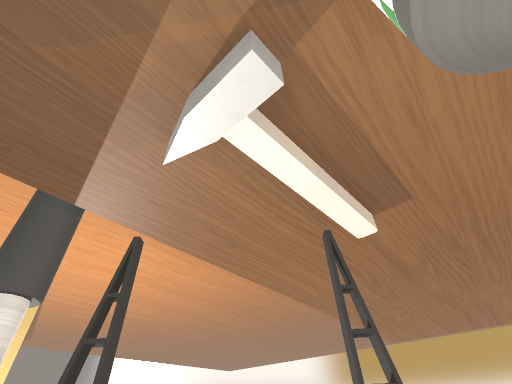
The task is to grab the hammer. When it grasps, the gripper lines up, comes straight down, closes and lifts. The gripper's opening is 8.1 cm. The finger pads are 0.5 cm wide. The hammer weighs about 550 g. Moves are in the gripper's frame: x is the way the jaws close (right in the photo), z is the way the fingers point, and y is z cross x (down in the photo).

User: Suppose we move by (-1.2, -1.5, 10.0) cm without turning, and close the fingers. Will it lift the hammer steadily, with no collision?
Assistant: No

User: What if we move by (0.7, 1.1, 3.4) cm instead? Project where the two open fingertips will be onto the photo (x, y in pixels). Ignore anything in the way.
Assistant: (175, 195) and (320, 190)

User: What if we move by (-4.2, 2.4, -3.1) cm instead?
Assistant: (47, 333) and (231, 326)
